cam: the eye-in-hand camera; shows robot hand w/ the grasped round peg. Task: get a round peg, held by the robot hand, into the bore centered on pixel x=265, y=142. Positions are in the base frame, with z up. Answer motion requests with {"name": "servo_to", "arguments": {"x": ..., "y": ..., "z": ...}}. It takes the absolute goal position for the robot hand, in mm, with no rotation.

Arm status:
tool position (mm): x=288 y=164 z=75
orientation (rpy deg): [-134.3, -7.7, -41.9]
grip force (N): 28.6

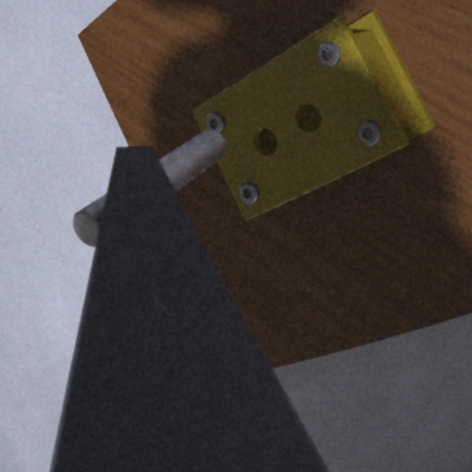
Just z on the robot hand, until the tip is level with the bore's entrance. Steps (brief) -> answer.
Now at x=288 y=164 z=75
Move by x=0 y=0 z=-28
x: 288 + 0 = 288
y: 164 + 0 = 164
z: 75 - 28 = 47
Final answer: {"name": "servo_to", "arguments": {"x": 288, "y": 164, "z": 47}}

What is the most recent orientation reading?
[-134.3, -7.7, -41.9]

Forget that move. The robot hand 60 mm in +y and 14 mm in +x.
{"name": "servo_to", "arguments": {"x": 302, "y": 224, "z": 75}}
